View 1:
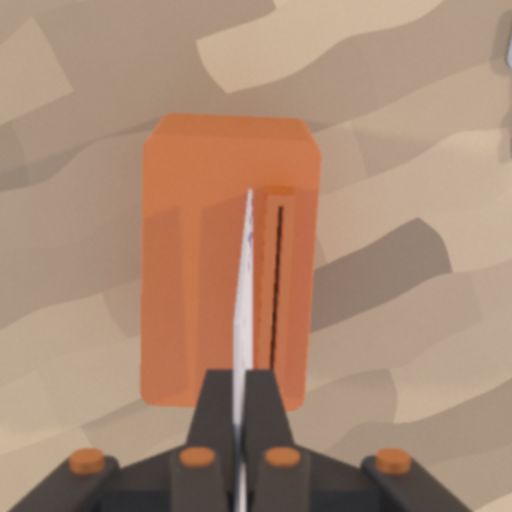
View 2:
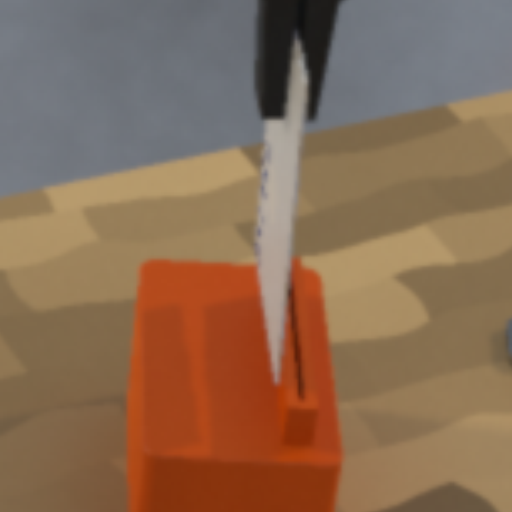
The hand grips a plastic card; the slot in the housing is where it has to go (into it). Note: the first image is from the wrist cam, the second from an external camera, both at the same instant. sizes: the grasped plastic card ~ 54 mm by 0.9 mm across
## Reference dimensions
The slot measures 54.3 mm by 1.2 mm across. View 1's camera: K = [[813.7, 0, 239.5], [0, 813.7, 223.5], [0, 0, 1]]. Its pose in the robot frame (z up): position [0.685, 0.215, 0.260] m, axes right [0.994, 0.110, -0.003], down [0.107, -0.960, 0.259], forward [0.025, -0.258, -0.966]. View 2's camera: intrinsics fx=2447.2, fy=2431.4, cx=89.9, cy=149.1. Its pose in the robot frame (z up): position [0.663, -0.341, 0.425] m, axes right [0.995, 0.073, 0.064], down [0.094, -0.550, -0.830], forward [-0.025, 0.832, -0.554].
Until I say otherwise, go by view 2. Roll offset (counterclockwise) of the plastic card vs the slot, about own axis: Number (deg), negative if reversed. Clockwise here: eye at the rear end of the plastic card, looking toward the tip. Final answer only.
2.4

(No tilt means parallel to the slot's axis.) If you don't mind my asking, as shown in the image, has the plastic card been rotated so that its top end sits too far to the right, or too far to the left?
Its top end sits 1.7° too far to the left.

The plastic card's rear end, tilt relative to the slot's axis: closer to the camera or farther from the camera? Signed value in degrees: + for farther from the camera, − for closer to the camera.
-1.3

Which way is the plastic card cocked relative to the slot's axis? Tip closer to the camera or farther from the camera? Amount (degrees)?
farther, 1.3°

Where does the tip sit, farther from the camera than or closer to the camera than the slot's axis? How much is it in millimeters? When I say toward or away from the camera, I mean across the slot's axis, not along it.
farther, 3.7 mm
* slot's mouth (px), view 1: (275, 306)
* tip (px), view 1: (250, 289)
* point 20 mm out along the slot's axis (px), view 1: (278, 335)
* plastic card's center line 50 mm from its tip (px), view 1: (244, 375)
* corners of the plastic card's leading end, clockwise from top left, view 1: (248, 195), (252, 195), (251, 378), (248, 377)
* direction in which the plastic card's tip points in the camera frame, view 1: [0.04, -0.28, 0.96]
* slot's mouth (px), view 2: (294, 329)
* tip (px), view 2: (266, 314)
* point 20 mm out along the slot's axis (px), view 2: (303, 265)
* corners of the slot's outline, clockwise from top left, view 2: (285, 267), (290, 267), (304, 397), (299, 396)
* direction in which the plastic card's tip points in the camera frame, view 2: [-0.03, 0.82, 0.57]
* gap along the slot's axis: 0.6 mm
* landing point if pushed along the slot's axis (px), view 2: (266, 316)
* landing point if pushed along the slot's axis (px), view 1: (250, 288)

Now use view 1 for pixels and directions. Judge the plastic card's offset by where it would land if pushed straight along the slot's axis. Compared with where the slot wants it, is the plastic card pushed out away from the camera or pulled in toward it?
Pulled in

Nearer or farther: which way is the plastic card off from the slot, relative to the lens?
Nearer
